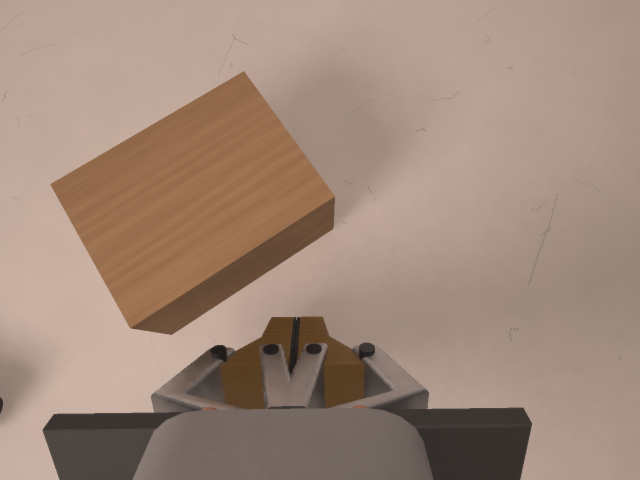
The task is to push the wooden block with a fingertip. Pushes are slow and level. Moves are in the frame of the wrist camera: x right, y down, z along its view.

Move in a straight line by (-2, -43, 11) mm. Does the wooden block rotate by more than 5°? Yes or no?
Yes

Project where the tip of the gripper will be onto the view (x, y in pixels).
(294, 213)

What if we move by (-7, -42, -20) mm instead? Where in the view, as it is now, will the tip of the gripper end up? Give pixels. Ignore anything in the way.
(271, 212)
